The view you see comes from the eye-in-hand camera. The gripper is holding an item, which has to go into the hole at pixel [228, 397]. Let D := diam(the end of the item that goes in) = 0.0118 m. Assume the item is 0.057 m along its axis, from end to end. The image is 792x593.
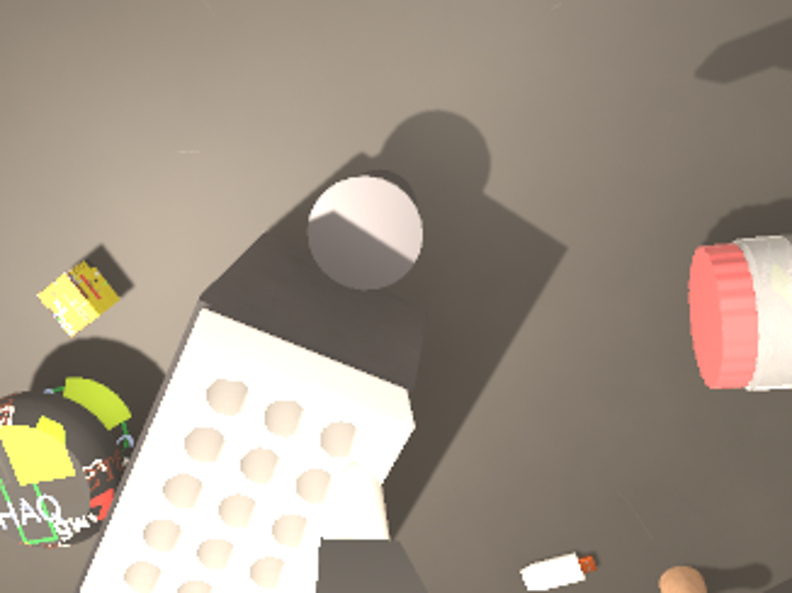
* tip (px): (353, 466)
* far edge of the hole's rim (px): (227, 416)
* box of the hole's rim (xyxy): [205, 377, 250, 416]
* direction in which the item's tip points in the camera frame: [0.00, -0.41, 0.91]
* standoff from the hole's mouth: 80 mm
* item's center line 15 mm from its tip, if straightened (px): (356, 505)
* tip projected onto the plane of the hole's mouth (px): (339, 325)
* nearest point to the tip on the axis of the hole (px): (202, 555)
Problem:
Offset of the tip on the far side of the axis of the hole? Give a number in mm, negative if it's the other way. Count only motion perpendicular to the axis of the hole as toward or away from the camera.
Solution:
-27
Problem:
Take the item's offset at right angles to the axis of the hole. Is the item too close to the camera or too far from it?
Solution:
Too close
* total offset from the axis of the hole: 44 mm
